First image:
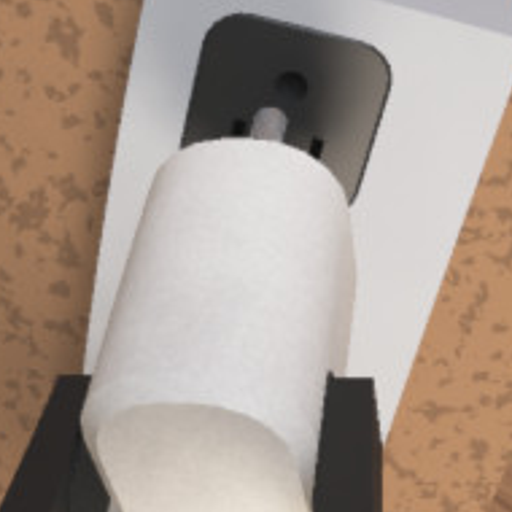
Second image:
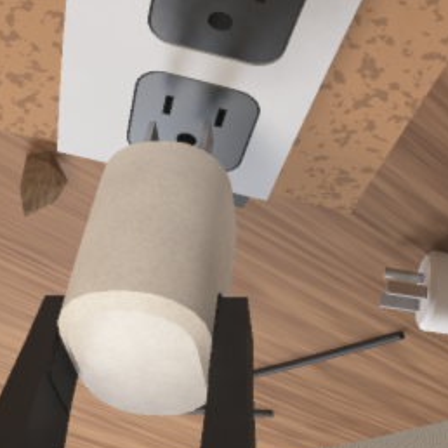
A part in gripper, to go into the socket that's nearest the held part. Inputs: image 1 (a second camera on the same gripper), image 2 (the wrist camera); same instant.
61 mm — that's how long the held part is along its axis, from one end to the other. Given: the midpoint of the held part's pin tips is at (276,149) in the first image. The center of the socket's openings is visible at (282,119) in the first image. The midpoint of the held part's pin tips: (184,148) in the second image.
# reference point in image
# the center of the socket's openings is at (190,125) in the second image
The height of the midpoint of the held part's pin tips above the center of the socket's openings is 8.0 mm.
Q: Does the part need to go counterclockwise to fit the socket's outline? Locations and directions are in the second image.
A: No
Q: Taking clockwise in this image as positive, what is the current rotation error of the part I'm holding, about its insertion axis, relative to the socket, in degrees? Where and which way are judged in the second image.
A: -19°
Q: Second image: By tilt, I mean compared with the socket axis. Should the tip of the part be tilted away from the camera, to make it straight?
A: No
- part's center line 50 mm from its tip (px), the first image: (220,413)
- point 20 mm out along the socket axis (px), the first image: (268,182)
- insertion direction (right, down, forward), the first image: [-0.10, -0.60, 0.79]
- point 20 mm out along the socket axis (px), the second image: (174,192)
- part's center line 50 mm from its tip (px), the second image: (148,318)
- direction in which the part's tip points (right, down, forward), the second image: [-0.02, -0.75, 0.66]
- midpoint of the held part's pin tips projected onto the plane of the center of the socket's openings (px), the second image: (190,122)
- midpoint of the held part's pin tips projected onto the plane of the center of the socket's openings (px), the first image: (281,125)
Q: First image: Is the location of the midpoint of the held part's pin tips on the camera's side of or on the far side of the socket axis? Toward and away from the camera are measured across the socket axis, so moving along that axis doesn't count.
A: far side
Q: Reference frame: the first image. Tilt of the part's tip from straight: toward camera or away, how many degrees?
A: Toward, 12°
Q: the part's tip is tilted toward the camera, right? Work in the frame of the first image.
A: yes
